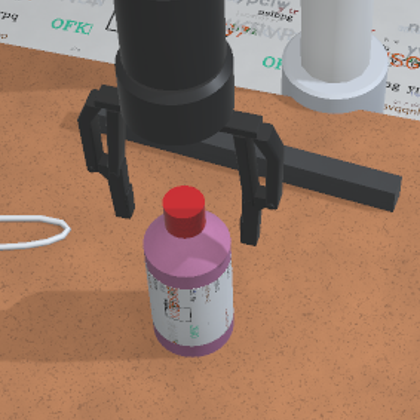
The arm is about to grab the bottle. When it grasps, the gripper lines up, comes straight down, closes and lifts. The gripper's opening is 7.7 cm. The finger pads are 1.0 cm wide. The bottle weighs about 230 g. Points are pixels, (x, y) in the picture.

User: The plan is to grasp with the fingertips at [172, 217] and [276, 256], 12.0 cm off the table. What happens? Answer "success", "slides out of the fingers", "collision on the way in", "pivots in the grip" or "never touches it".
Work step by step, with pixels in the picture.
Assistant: Way in: a finger hits the bottle at [165, 202].
Answer: collision on the way in
